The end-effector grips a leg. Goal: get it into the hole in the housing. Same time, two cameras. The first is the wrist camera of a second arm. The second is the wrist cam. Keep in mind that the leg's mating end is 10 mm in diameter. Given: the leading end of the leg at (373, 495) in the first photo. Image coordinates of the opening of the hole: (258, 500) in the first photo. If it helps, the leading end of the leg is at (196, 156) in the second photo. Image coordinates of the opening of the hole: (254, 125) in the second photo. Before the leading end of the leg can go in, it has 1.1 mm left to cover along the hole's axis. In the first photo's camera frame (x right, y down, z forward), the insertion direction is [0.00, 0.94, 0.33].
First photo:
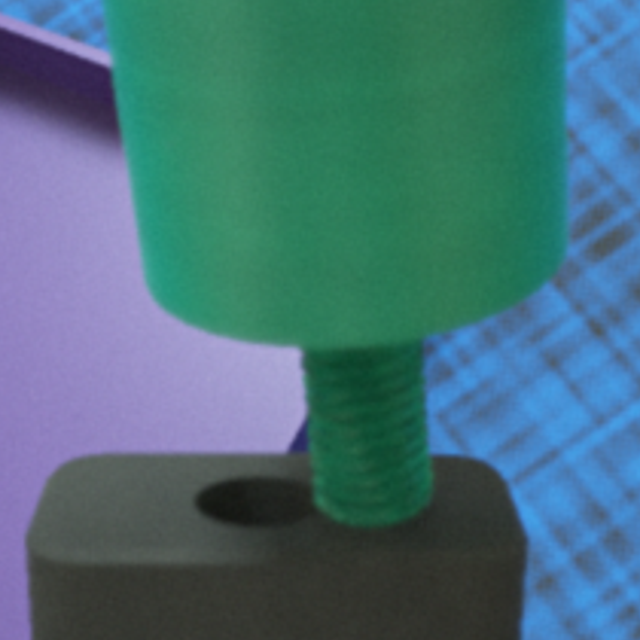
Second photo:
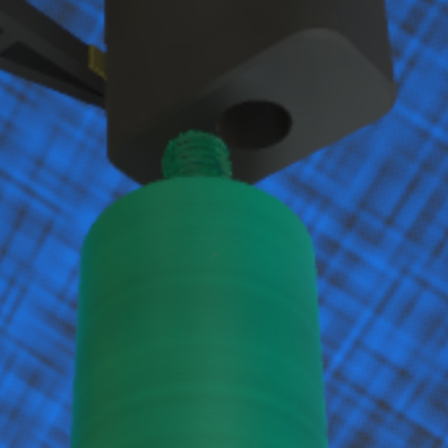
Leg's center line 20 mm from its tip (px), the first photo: (355, 280)
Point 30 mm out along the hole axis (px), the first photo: (257, 147)
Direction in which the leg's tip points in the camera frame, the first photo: [0.10, 0.86, 0.50]
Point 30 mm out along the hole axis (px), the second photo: (267, 305)
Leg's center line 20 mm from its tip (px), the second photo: (197, 253)
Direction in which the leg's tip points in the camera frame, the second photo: [0.00, -0.82, 0.57]
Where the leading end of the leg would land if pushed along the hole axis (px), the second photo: (196, 150)
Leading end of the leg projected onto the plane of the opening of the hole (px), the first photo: (373, 507)
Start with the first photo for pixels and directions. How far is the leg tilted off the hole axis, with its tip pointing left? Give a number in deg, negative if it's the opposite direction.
-6
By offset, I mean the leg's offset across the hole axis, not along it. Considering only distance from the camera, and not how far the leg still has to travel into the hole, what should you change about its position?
Move it farther from the camera
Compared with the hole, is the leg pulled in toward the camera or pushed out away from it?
Pulled in
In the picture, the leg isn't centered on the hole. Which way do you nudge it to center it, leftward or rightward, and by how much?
Leftward, 10 mm
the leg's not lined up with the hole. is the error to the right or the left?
to the right
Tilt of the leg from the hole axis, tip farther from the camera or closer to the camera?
Farther
